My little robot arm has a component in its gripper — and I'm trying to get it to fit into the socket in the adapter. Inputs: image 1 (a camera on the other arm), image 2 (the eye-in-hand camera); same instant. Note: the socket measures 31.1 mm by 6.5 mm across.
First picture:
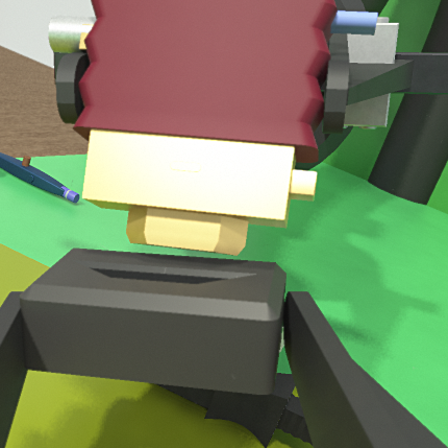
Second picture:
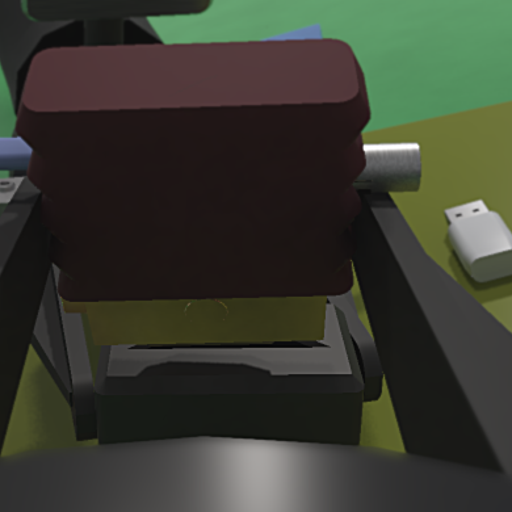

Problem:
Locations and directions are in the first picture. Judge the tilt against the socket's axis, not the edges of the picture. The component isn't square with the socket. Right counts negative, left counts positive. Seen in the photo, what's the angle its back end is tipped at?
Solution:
-7°
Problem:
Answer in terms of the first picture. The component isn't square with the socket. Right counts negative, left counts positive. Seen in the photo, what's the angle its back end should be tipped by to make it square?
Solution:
7°
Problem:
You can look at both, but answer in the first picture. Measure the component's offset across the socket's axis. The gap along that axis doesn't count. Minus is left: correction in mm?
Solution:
-4.4 mm
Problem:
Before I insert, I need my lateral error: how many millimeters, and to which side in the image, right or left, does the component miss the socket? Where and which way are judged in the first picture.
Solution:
4.4 mm, right
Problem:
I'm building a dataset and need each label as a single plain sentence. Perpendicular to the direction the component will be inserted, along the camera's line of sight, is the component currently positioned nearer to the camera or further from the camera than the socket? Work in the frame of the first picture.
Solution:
It is positioned further from the camera.
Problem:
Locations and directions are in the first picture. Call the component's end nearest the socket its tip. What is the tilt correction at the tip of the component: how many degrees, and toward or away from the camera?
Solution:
21° away from the camera
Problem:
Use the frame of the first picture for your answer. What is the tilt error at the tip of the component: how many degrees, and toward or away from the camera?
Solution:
21° toward the camera
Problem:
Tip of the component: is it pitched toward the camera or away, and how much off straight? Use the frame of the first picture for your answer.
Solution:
Toward, 21°
